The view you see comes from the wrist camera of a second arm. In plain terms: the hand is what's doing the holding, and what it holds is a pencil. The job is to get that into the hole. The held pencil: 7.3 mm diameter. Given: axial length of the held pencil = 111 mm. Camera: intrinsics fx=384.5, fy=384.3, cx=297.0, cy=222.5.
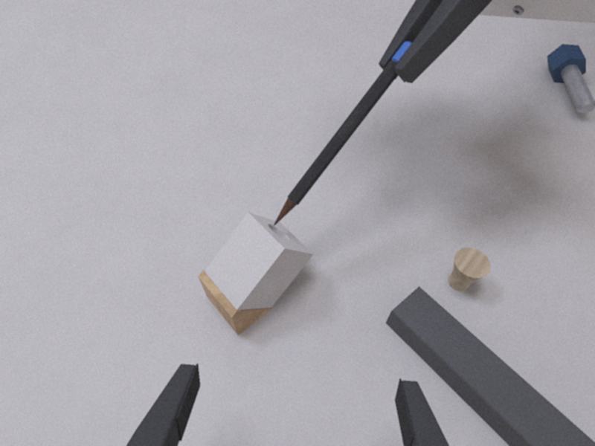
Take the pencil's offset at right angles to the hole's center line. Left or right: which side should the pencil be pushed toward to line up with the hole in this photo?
right

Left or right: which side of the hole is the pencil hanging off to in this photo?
left

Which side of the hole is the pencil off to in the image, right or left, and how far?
Left, 4.3 mm
